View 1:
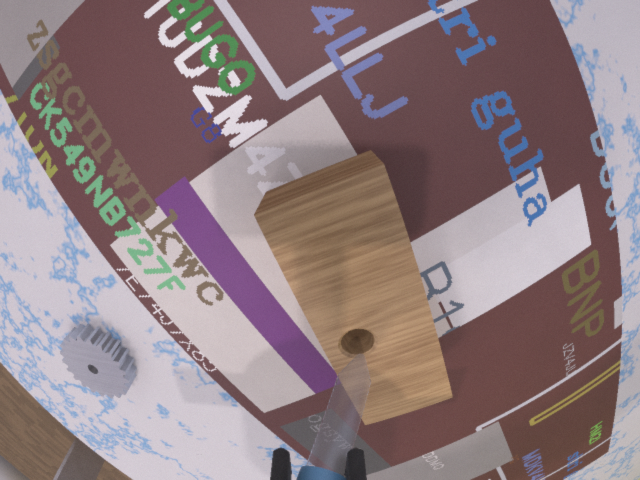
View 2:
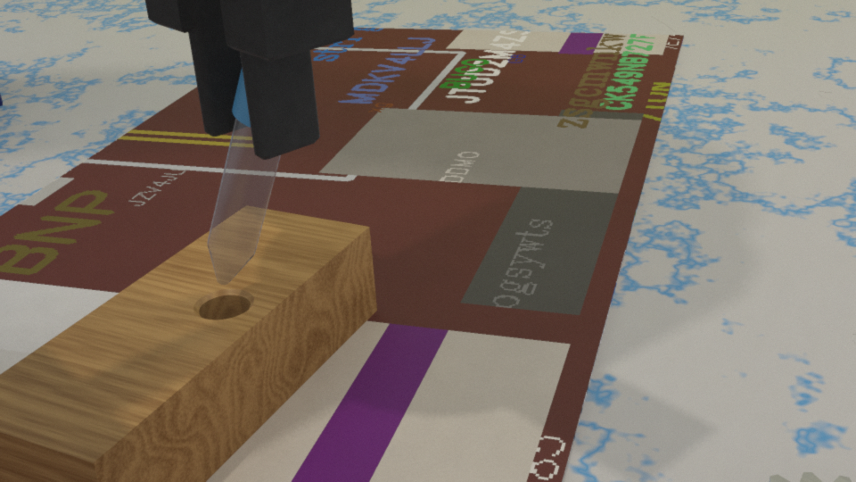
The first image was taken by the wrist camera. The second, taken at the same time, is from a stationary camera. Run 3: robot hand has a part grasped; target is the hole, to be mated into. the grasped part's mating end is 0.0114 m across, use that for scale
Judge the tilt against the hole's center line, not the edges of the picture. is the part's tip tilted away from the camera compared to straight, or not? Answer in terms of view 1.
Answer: no
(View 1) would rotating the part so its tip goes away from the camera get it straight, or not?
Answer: yes
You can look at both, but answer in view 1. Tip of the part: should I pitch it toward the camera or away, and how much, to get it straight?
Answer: Away, 9°
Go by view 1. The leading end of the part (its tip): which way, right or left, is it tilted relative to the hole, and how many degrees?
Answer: Right, 19°
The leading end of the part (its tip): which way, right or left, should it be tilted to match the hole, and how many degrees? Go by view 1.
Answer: Left, 19°
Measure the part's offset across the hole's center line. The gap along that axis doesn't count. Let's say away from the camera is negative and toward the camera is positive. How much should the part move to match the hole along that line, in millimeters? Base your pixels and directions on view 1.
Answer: +1.2 mm
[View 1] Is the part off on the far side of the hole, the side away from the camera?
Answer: Yes
